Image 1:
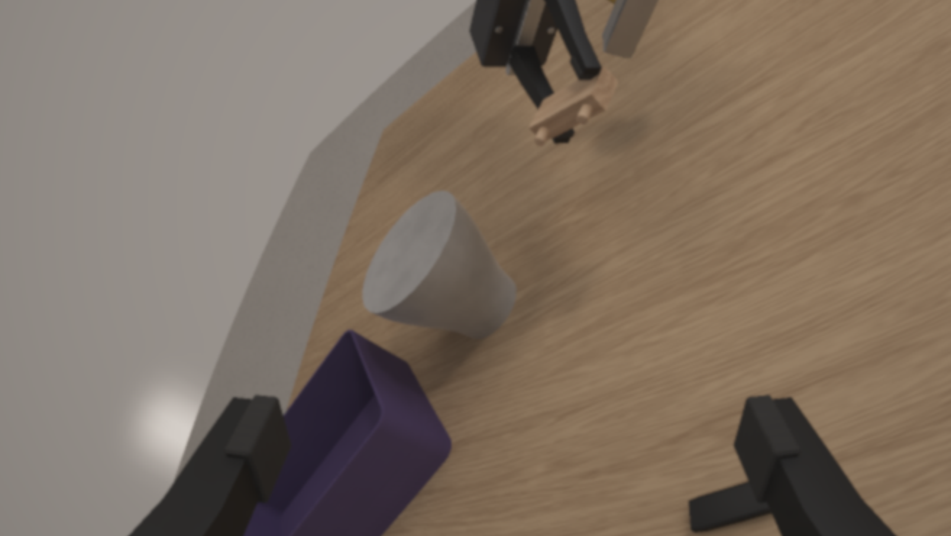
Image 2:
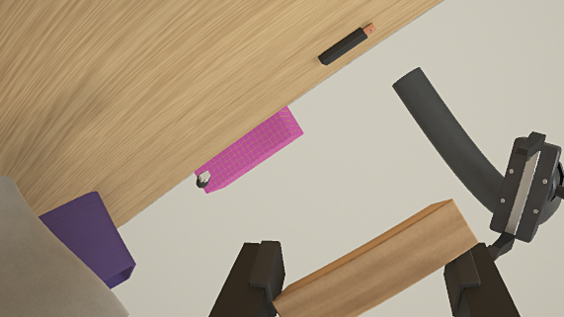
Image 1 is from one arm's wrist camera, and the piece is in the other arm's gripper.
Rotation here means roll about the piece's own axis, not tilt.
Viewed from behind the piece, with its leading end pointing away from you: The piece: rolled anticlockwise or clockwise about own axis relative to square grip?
Anticlockwise
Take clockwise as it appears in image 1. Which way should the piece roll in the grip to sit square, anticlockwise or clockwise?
Anticlockwise
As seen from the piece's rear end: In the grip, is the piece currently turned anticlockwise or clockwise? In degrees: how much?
30° anticlockwise
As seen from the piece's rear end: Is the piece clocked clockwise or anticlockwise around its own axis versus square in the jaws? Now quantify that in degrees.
30° anticlockwise
